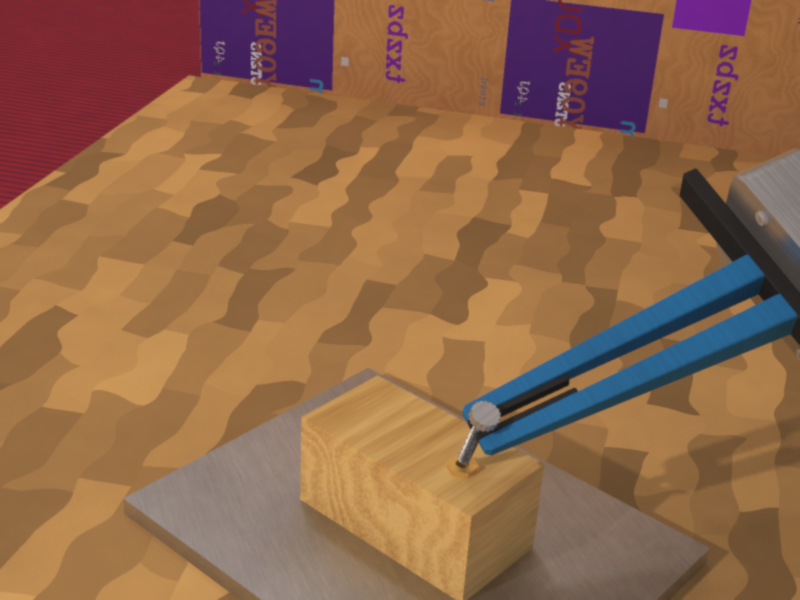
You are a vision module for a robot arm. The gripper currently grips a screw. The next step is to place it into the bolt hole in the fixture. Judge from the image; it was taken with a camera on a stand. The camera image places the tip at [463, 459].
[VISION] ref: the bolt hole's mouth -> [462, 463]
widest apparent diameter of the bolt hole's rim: 14 px
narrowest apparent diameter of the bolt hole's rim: 8 px
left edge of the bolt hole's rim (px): [455, 462]
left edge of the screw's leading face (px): [458, 457]
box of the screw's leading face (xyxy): [458, 454, 469, 464]
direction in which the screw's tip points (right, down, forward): [-0.23, 0.65, 0.72]
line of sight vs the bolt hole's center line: 54°
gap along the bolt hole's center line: 2.2 mm
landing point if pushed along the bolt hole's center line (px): [463, 464]
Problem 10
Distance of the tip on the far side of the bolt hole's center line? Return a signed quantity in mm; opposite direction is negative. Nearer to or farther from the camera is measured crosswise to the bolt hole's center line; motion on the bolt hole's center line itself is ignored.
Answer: -0.5
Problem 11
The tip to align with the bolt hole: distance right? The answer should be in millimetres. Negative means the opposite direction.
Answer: -0.3
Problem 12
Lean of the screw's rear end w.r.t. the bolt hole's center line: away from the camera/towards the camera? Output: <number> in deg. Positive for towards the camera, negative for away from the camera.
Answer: 18
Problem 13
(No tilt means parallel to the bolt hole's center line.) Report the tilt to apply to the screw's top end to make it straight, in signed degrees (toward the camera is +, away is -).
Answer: -18°
